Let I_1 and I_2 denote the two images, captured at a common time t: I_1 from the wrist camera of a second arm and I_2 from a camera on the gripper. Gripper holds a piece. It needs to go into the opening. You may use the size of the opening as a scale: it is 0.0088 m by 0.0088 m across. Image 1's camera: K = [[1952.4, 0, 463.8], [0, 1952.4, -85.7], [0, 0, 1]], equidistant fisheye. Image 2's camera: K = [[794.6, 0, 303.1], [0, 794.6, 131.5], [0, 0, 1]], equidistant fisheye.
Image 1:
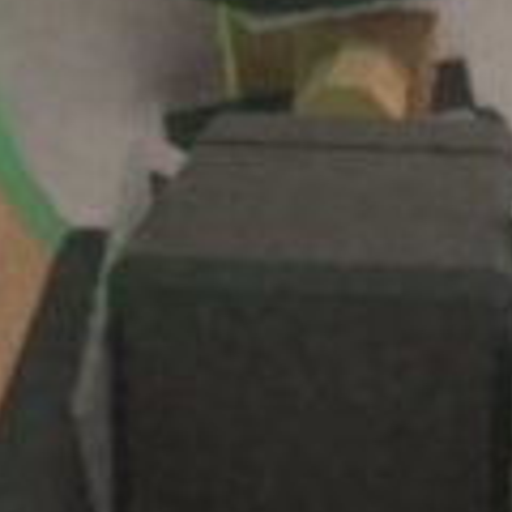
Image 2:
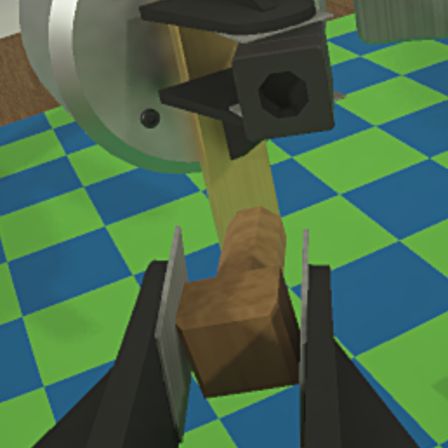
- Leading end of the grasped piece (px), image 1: (343, 134)
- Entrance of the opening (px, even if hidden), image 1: (360, 264)
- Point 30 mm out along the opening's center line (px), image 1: (393, 139)
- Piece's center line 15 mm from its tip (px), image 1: (358, 93)
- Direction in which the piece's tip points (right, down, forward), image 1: [-0.02, 0.11, -0.99]
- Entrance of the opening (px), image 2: (283, 95)
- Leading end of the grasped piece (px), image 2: (256, 232)
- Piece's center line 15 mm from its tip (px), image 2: (247, 294)
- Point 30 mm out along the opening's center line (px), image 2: (274, 163)
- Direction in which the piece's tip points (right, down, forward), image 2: [0.02, -0.38, 0.92]
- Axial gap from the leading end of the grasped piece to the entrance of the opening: 42 mm
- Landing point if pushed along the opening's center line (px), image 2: (274, 119)
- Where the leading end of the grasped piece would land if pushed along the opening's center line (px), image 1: (278, 305)

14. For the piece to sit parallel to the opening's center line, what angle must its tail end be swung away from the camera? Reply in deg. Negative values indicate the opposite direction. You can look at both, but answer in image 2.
0

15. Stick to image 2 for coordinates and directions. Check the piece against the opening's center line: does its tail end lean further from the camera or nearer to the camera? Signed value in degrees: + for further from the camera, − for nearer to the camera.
0

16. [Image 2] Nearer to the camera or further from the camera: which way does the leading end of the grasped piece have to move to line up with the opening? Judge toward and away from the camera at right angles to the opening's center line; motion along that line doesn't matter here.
Nearer

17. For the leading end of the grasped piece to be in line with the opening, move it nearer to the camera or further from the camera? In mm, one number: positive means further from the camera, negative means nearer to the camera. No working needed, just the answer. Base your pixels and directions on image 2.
-5

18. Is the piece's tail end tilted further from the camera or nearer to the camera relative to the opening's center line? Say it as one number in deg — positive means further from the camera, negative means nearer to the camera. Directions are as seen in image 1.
0

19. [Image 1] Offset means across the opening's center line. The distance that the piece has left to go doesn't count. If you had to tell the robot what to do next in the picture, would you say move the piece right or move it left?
I'd say move it right.

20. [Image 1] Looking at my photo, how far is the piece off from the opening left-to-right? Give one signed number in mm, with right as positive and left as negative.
-4 mm
